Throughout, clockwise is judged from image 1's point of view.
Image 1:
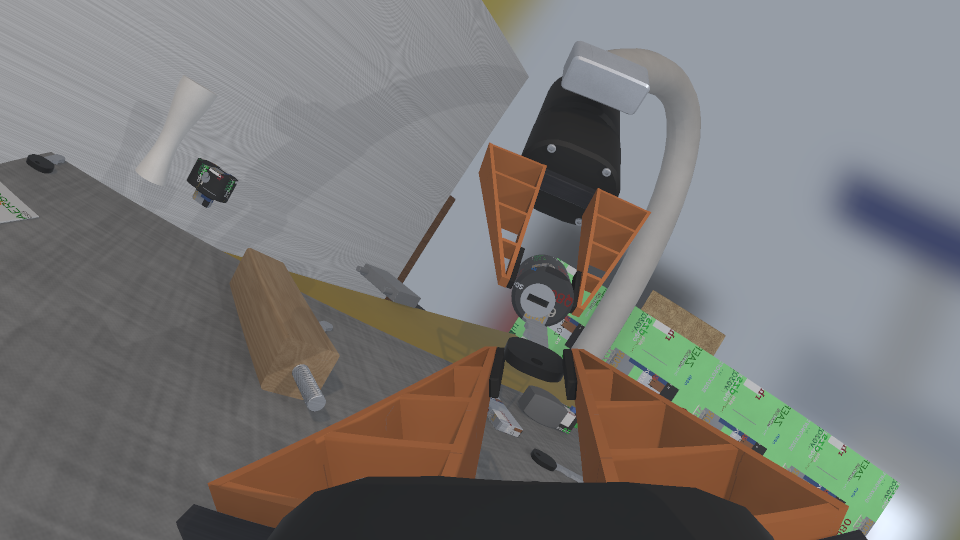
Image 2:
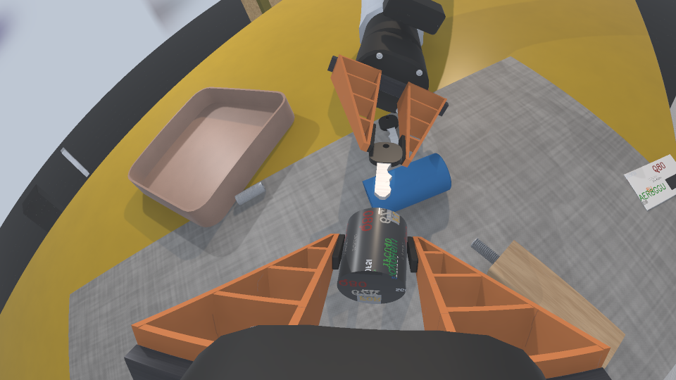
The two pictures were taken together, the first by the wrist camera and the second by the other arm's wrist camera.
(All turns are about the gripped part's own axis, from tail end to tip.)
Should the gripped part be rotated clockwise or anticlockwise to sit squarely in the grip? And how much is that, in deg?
Anticlockwise, 22°
